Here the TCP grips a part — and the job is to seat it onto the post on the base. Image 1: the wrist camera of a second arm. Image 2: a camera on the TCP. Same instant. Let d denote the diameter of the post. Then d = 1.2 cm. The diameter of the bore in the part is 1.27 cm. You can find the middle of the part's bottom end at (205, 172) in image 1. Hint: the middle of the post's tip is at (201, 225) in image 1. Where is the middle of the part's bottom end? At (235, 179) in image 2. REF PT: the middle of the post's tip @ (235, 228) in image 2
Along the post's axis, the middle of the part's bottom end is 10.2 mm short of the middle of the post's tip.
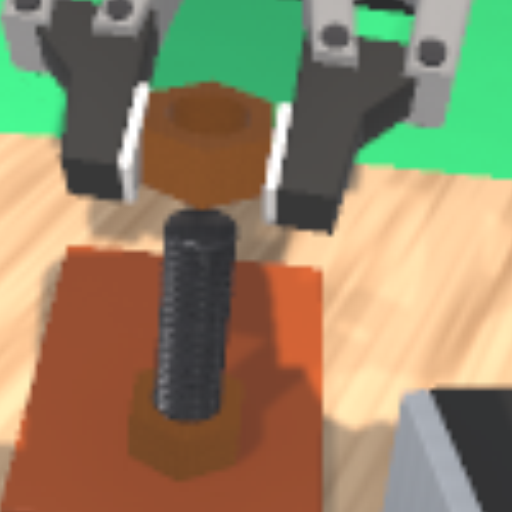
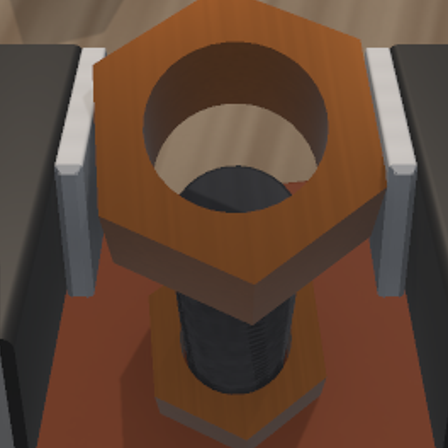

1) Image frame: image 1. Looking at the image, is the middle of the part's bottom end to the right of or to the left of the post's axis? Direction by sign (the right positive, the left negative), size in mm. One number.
0.0
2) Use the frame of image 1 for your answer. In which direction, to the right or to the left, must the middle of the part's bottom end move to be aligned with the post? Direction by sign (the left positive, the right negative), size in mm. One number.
0.0
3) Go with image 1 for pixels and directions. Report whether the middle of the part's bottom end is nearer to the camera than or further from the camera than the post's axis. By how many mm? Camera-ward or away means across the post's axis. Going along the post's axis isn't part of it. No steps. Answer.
nearer, 0.3 mm
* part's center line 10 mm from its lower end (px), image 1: (209, 115)
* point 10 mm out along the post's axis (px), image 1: (205, 171)
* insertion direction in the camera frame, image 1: [0.00, 0.79, 0.61]
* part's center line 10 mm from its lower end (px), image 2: (235, 124)
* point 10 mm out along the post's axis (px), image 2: (235, 184)
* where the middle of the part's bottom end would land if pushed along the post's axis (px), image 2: (235, 224)
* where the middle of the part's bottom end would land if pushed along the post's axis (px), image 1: (201, 226)
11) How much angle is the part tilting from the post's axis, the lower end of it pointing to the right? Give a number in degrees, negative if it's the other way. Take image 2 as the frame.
0.0
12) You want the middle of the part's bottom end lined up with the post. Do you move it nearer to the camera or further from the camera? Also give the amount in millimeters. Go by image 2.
nearer, 0.3 mm
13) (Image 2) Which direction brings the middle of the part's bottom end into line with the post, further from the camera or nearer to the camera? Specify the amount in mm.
nearer, 0.3 mm
